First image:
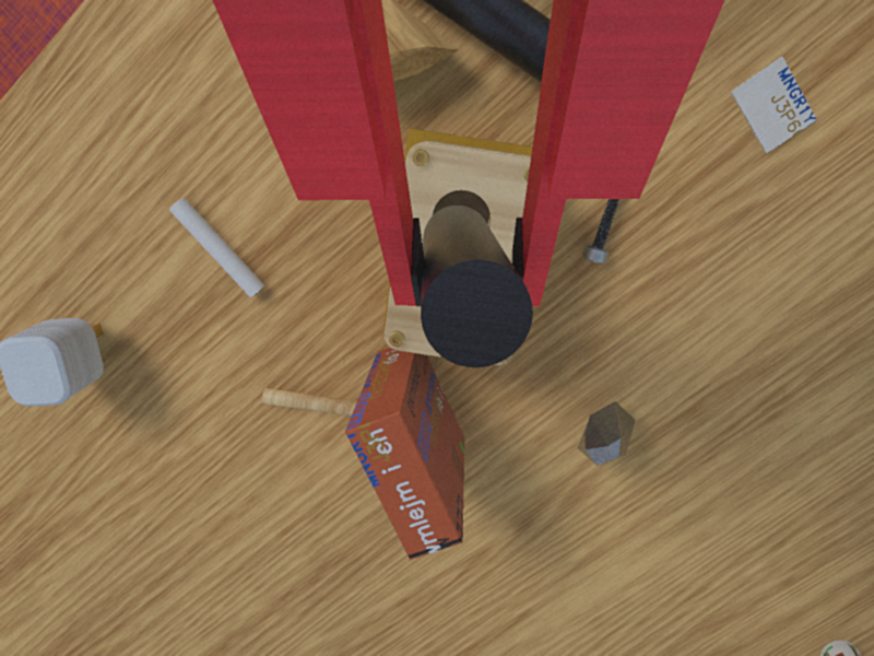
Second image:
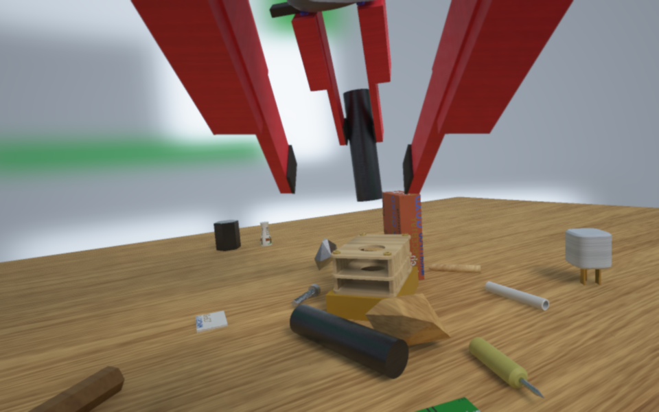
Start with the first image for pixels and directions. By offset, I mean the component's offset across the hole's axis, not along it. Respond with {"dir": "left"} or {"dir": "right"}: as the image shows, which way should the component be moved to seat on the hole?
{"dir": "right"}

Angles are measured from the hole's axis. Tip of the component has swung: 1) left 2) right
1

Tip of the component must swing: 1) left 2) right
2

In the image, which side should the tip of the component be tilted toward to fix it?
Right
